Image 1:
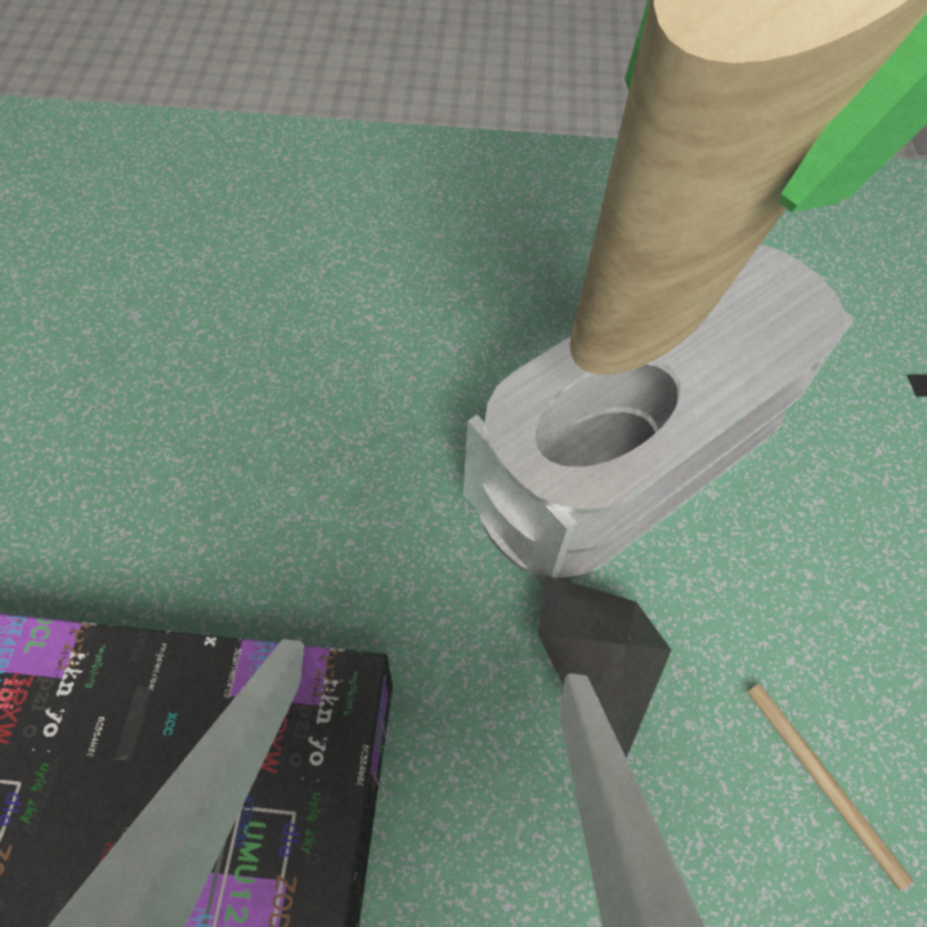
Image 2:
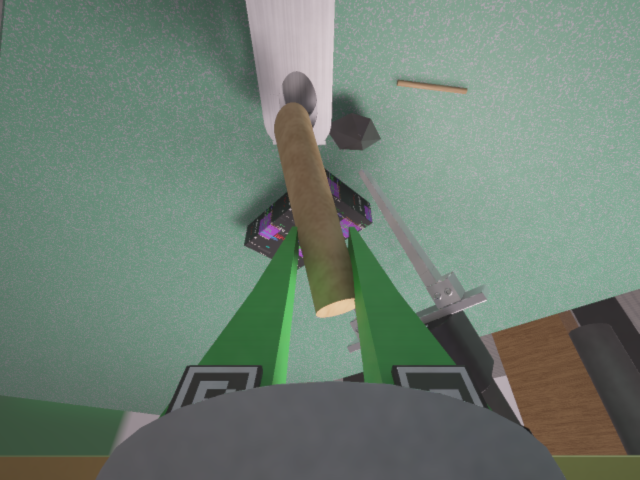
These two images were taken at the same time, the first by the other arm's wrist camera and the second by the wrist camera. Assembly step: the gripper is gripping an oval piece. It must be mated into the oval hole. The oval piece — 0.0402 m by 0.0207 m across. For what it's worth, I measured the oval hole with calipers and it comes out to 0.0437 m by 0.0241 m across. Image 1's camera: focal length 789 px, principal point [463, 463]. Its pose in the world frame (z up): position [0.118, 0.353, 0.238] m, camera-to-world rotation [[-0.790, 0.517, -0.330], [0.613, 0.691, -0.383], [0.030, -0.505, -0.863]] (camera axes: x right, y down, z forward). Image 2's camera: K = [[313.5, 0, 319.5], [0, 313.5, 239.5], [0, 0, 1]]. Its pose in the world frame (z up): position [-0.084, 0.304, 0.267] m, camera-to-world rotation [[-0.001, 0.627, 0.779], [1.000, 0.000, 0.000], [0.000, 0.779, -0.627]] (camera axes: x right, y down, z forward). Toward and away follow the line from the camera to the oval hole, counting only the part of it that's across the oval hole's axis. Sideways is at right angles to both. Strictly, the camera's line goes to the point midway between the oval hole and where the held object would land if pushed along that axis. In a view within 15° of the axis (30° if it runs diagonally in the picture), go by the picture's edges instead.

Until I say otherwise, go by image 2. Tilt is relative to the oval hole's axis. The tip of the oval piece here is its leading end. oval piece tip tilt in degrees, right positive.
-16

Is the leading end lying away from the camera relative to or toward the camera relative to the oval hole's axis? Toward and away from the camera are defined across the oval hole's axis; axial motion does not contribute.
Toward

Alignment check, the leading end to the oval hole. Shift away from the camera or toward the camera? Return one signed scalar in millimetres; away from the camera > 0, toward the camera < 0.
4

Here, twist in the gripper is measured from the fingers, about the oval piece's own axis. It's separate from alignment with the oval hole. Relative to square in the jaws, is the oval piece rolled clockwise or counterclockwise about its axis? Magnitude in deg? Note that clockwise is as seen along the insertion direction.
Clockwise, 2°

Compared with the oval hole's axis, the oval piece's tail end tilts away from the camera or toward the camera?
Away

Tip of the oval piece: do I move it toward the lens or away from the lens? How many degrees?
Away from the lens, 15°
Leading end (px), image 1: [649, 306]
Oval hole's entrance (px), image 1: [609, 409]
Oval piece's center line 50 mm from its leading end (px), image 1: [706, 189]
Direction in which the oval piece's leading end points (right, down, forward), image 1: [0.06, 0.16, 0.99]
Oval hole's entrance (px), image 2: [298, 107]
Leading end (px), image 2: [292, 130]
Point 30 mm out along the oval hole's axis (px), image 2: [296, 134]
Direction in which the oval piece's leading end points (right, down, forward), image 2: [-0.23, -0.91, 0.35]
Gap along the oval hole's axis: 33 mm
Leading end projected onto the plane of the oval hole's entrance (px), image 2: [295, 100]
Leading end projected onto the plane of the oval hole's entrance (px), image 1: [618, 397]
